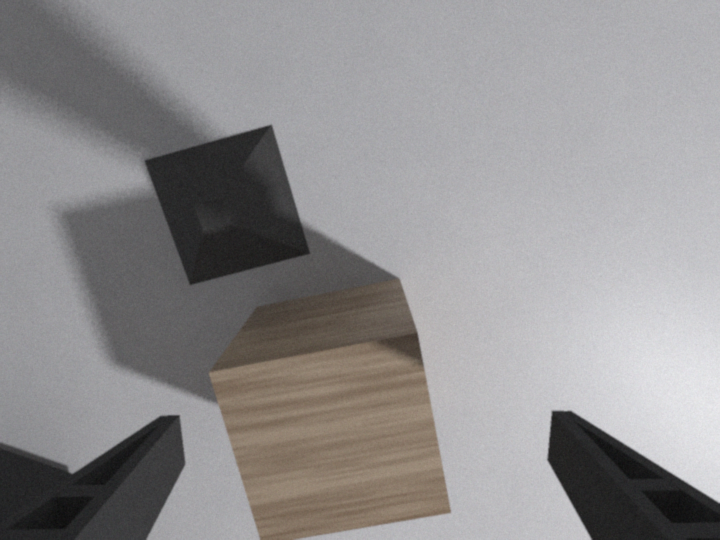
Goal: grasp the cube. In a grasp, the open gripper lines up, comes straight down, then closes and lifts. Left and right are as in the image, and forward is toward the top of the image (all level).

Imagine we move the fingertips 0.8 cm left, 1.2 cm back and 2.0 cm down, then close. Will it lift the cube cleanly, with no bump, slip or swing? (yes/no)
yes

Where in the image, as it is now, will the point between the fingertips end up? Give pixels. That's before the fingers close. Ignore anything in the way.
(333, 432)

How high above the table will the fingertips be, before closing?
4.7 cm
